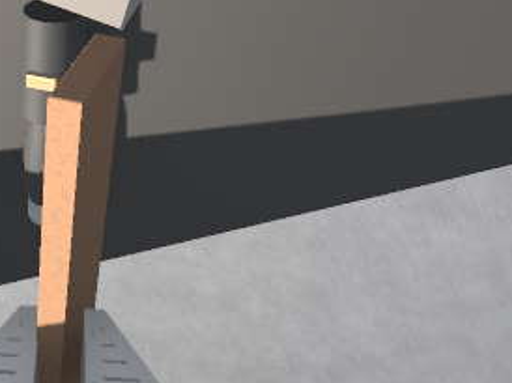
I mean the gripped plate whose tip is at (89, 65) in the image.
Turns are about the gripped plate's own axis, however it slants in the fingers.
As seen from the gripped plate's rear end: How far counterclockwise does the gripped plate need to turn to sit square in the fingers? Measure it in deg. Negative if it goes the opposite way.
-17
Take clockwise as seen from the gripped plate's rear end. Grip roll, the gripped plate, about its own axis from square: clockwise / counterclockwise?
Counterclockwise
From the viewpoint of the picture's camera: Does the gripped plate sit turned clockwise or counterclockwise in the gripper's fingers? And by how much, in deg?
Clockwise, 17°
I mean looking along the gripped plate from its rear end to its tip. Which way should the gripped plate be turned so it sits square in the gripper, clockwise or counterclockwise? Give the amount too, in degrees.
Clockwise, 17°
